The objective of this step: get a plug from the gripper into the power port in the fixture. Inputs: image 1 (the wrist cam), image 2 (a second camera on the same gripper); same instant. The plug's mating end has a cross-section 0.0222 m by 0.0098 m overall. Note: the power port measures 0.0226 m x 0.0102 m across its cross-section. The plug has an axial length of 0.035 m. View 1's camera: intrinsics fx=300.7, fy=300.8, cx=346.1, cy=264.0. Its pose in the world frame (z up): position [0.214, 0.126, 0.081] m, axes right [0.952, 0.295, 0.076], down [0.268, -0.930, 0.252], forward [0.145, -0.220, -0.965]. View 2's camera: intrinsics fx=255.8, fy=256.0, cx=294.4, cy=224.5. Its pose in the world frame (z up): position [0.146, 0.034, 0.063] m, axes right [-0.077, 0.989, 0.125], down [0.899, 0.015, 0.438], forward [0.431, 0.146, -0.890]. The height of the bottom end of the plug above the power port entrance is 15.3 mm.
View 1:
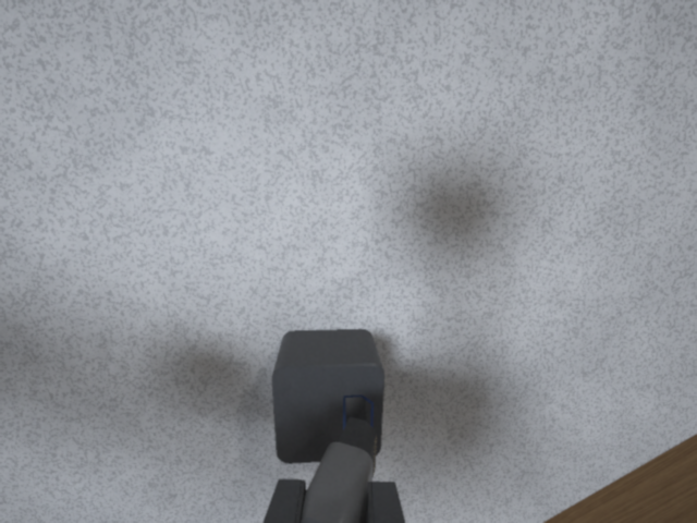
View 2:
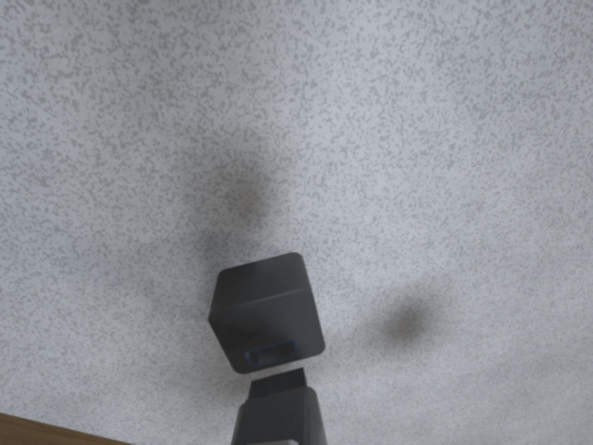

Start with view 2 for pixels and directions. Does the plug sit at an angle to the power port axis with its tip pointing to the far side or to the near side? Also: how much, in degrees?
far side, 23 degrees

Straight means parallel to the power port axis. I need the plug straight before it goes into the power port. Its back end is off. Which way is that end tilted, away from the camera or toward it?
Toward the camera.

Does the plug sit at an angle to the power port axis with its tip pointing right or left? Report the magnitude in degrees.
right, 4 degrees

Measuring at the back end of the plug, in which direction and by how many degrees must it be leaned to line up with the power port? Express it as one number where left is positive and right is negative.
-4°

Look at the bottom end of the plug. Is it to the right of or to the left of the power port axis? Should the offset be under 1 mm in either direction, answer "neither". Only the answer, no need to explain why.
right

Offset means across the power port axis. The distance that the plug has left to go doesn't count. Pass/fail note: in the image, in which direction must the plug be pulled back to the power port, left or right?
Left

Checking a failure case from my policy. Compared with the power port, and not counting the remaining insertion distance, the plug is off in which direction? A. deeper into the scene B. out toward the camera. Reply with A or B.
B

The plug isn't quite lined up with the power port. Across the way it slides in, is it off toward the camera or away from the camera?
toward
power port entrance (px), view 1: x=358, y=421
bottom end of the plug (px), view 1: x=362, y=446
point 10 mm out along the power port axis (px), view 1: x=361, y=441
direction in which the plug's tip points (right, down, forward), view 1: [0.33, -0.22, 0.92]
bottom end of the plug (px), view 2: x=280, y=384
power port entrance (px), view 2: x=271, y=354
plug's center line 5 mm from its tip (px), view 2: x=280, y=392
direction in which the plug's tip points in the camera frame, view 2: [-0.05, -0.05, 1.00]
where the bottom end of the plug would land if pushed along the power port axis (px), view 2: x=277, y=352
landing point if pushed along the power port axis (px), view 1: x=357, y=414

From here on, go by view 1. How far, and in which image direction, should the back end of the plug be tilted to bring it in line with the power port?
23° to the right

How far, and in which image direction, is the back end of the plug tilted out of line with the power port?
23° to the left

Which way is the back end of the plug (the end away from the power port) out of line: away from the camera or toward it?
Toward it

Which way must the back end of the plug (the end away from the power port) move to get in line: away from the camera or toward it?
Away from the camera
